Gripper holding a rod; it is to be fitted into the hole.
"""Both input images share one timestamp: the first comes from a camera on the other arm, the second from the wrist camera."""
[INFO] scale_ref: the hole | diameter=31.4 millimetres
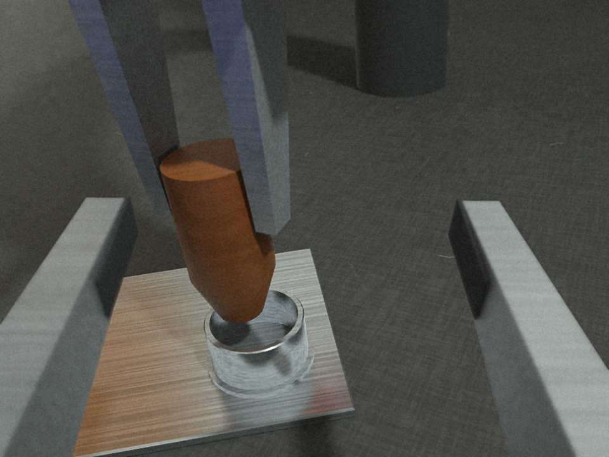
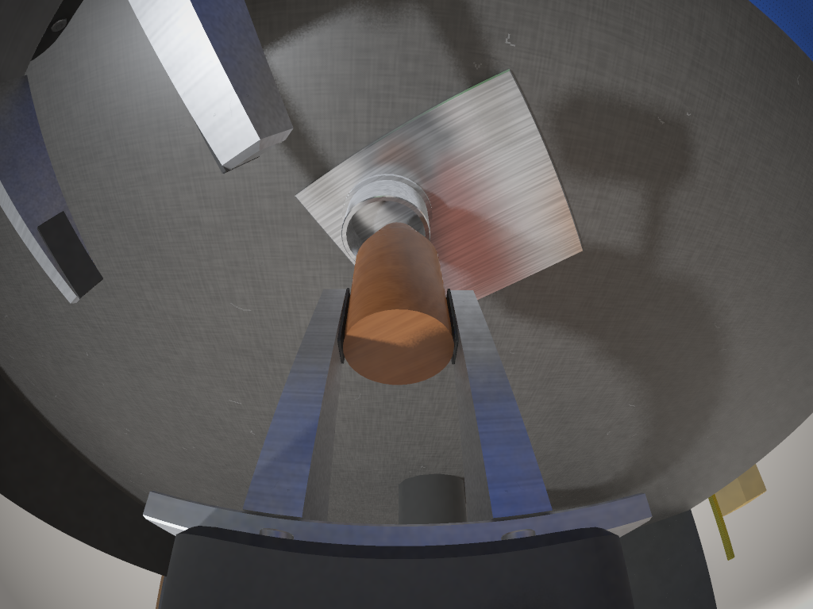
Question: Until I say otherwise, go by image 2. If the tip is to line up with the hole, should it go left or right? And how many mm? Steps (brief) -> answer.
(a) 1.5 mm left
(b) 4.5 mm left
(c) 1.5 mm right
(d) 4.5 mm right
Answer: Tip at (397, 240), hole at (385, 236)
Gap along the axis ≈ 2.9 mm
Pushed straight in, it lands at (397, 236)
Its miss has a component of 11.4 px right
Scale that way ≈ 2.53 px/mm
Offset = 11.4 / 2.53 = 4.5 mm
Final answer: b
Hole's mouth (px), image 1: (253, 316)
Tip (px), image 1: (241, 307)
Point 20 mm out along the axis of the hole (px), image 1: (245, 270)
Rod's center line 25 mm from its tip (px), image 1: (228, 249)
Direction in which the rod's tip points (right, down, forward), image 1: [0.11, 0.84, 0.52]
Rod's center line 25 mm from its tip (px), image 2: (397, 277)
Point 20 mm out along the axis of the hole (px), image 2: (383, 265)
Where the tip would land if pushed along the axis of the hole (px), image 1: (242, 314)
